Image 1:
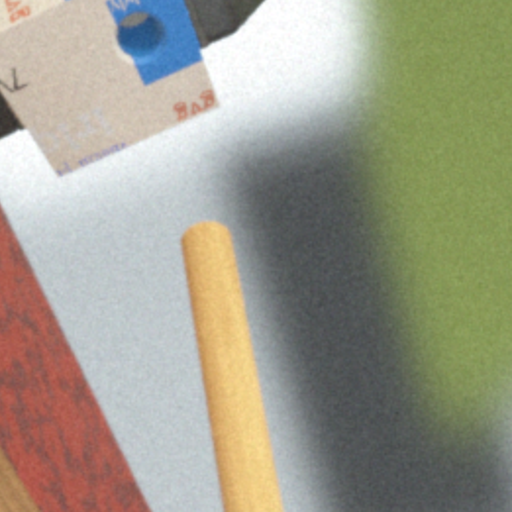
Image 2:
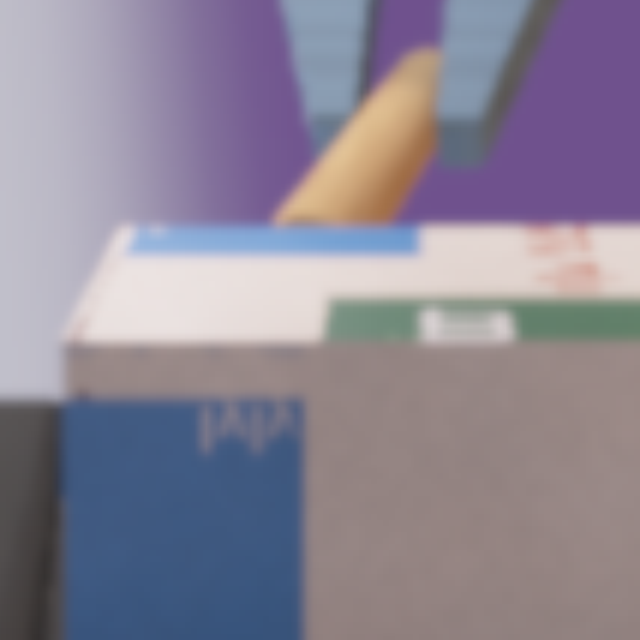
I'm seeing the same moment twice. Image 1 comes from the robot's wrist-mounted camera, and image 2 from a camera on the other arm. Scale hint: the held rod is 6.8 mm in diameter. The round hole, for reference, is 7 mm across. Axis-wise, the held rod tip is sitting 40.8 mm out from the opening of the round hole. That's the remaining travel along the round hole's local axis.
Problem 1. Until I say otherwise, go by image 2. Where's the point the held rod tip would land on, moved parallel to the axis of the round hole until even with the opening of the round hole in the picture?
(278, 411)

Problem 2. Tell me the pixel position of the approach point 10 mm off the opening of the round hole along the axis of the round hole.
(285, 368)

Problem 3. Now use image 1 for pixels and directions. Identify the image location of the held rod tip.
(205, 240)

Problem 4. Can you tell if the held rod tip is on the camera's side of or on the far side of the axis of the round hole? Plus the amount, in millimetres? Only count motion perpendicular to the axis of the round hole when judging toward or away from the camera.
0.1 mm to the far side

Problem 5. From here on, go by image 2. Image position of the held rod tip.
(305, 265)

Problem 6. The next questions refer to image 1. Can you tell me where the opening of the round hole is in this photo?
(140, 38)

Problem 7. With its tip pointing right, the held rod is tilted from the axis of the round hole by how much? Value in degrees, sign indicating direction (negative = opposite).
+6

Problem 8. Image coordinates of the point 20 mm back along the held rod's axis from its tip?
(227, 365)

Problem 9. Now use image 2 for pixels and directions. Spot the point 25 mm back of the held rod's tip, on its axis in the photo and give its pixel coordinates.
(355, 194)

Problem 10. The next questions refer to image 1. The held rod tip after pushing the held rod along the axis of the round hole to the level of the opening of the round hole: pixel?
(140, 39)

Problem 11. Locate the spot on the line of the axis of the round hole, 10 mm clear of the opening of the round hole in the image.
(154, 83)

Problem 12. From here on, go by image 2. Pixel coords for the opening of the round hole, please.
(278, 409)
